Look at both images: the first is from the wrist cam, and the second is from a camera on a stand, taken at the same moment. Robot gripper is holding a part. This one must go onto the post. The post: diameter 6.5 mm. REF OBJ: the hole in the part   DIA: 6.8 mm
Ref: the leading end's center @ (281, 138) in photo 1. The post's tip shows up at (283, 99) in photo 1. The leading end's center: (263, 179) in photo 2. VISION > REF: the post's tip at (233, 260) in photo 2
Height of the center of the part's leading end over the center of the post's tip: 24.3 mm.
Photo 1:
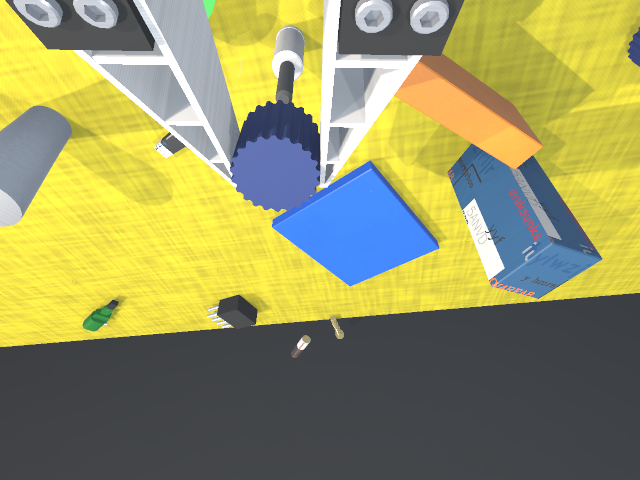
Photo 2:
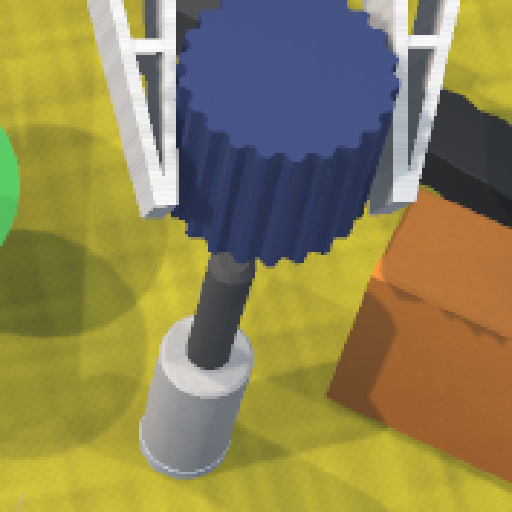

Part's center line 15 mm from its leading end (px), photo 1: (277, 162)
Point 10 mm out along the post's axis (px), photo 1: (282, 113)
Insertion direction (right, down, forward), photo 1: [-0.01, -0.75, 0.66]
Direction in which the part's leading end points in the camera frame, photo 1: [-0.01, -0.70, 0.72]
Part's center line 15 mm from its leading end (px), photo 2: (279, 109)
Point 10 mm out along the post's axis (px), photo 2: (243, 224)
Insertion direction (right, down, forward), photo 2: [0.02, 0.39, 0.92]
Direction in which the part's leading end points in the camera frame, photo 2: [0.03, 0.46, 0.89]
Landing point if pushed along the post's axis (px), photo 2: (237, 268)
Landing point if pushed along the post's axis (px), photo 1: (285, 103)
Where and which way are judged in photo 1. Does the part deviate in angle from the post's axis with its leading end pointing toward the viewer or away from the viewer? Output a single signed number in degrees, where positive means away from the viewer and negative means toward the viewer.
5
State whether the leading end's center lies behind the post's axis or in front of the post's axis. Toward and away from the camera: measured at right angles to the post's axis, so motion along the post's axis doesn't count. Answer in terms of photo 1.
Behind
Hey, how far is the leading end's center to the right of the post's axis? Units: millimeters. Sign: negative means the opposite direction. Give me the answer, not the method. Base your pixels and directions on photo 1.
0.7
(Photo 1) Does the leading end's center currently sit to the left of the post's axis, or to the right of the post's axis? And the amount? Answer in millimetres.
Right, 0.7 mm
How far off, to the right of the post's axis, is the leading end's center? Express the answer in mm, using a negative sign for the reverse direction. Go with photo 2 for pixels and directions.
0.9
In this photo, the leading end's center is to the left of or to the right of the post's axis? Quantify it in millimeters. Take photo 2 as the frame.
Right, 0.9 mm
